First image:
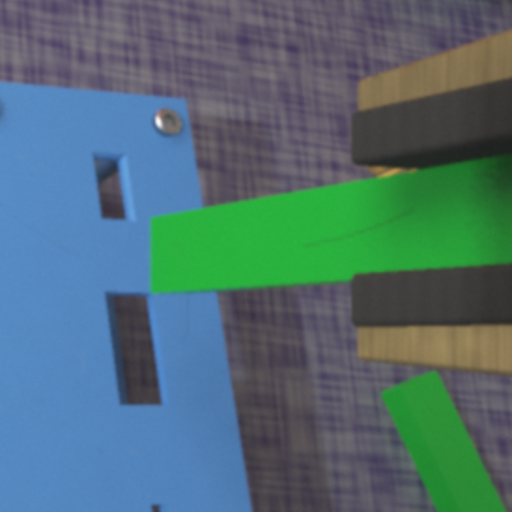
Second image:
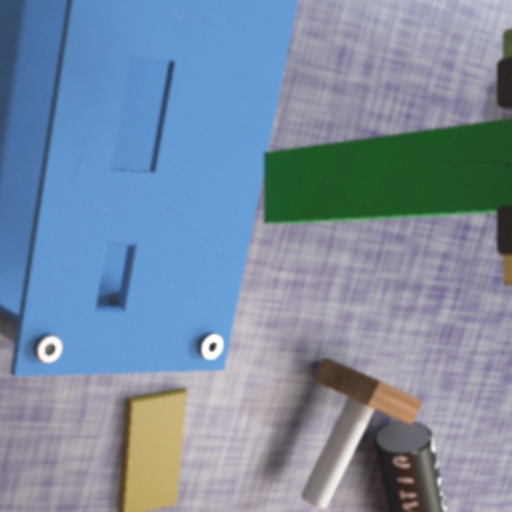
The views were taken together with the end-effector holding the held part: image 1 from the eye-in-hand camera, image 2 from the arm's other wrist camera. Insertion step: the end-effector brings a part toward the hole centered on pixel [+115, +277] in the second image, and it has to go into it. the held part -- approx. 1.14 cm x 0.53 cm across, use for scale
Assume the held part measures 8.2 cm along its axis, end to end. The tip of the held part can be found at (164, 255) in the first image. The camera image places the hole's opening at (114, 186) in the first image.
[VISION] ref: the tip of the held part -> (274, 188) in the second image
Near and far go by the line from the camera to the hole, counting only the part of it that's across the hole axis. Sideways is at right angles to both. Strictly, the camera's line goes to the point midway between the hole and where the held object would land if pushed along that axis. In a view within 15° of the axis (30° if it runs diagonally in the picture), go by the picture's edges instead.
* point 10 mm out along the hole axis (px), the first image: (148, 164)
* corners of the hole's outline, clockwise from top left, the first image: (95, 155), (123, 157), (132, 218), (104, 217)
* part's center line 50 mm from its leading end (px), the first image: (453, 221)
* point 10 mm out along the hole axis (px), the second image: (148, 292)
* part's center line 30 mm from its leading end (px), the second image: (439, 172)
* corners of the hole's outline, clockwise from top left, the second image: (107, 245), (133, 246), (122, 308), (97, 308)
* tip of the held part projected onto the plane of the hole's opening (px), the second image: (181, 164)
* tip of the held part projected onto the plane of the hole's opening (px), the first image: (77, 301)
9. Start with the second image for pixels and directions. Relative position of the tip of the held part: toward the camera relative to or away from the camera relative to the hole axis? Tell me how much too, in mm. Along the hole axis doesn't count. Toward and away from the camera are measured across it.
away, 5.2 mm
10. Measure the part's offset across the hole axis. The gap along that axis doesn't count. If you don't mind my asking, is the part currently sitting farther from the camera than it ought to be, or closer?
farther
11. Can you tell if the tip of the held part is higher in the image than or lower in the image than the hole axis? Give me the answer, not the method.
higher
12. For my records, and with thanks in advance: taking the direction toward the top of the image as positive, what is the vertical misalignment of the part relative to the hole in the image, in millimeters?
+23.2 mm
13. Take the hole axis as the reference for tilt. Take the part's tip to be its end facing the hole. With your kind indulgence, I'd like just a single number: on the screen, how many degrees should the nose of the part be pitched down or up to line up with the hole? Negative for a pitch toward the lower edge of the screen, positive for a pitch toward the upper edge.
+14°
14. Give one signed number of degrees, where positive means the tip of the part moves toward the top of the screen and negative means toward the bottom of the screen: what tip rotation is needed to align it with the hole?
14
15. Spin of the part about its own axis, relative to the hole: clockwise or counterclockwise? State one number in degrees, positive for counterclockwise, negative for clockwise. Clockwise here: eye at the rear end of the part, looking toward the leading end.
+1
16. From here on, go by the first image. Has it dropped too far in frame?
Yes
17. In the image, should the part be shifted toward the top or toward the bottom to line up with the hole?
Toward the top
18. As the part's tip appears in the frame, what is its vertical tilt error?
Tip tilted up
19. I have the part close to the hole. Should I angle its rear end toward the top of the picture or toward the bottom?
Top
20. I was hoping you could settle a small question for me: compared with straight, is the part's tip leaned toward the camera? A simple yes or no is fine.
No
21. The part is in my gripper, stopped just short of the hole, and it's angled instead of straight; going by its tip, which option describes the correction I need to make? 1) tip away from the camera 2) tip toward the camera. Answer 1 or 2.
2
